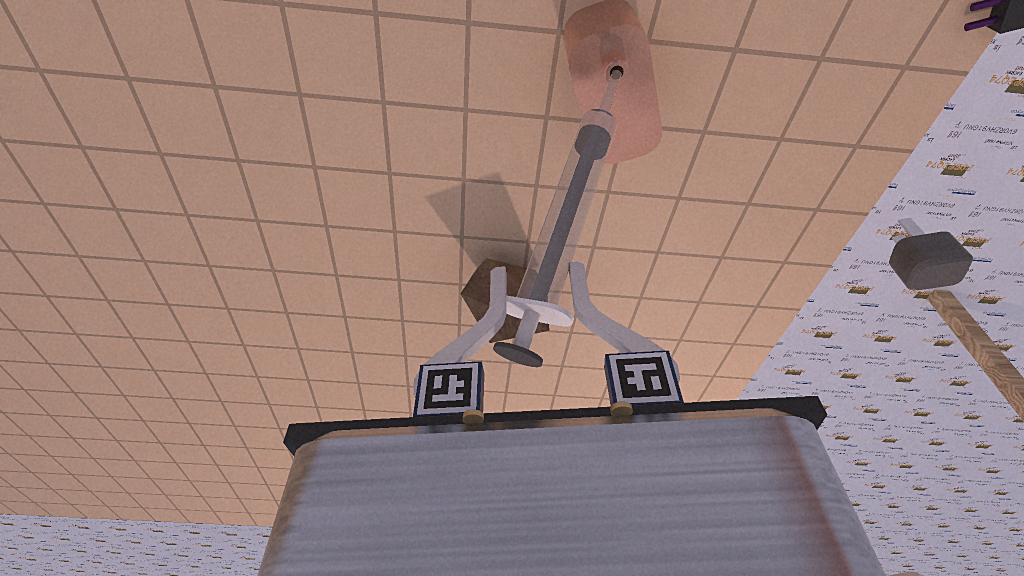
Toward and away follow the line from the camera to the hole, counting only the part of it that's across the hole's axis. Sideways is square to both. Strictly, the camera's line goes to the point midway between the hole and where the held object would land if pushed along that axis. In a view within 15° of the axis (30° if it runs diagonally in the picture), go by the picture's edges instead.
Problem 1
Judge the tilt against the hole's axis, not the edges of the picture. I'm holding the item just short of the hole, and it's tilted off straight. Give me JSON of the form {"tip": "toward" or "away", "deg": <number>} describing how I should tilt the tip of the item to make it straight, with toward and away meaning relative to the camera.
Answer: {"tip": "away", "deg": 14}
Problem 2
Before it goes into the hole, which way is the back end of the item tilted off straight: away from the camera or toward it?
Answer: The back end is tilted 14° away from the camera.
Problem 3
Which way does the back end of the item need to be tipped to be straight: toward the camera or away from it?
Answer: The back end needs to be tipped toward the camera.
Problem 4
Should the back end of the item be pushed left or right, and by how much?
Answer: Right, 27°
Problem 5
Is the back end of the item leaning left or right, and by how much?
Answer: Left, 27°
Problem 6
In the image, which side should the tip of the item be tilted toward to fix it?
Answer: Left
